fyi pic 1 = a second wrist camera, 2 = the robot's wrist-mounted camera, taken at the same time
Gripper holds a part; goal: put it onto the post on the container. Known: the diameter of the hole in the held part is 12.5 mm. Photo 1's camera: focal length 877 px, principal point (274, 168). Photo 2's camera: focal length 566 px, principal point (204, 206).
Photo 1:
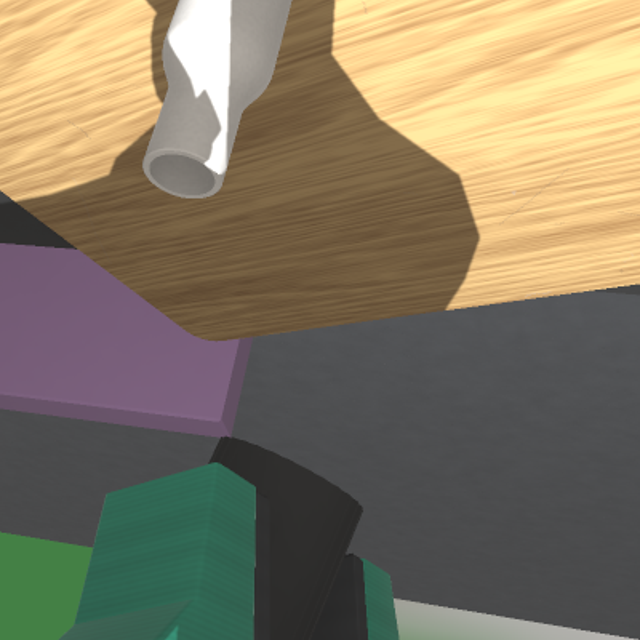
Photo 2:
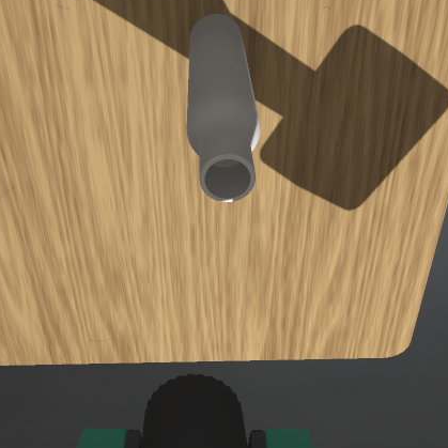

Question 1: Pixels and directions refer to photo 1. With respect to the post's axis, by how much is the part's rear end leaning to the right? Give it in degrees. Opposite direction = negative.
-14
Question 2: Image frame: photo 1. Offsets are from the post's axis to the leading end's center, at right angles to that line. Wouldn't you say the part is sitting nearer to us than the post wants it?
Yes
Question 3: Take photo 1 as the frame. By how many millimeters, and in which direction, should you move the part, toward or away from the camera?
10.2 mm away from the camera
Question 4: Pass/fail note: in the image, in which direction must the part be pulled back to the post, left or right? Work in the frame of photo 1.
Left
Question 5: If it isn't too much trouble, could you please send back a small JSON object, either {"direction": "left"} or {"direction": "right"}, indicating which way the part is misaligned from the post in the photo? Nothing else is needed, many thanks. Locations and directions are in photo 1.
{"direction": "right"}
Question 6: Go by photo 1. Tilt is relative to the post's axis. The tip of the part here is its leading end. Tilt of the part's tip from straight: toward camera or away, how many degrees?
Toward, 11°
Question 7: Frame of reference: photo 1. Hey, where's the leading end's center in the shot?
(290, 474)
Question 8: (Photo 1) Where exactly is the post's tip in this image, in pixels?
(182, 175)
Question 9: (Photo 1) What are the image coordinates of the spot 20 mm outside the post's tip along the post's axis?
(144, 295)
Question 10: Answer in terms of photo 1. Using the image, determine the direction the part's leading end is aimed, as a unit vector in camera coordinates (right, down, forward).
[0.43, -0.80, 0.42]
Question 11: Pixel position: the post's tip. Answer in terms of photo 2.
(227, 179)
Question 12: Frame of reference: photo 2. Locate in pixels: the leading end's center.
(193, 416)
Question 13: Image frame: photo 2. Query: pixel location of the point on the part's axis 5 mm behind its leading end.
(194, 435)
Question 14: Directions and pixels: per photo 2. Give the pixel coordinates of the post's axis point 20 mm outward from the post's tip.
(232, 235)
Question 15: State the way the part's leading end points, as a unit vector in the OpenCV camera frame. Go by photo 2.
[-0.03, -0.29, 0.96]
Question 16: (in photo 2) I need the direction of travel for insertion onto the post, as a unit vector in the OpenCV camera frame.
[-0.01, -0.56, 0.83]
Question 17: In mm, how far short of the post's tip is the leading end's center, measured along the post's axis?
41.7 mm
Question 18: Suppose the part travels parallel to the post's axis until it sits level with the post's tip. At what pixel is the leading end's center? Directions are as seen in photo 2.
(194, 263)
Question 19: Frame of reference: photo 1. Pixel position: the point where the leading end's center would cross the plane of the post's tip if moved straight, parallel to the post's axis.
(344, 172)
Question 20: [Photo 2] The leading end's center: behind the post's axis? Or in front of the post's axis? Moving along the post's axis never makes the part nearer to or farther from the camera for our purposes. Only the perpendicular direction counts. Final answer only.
behind
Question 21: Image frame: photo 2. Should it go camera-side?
Yes.
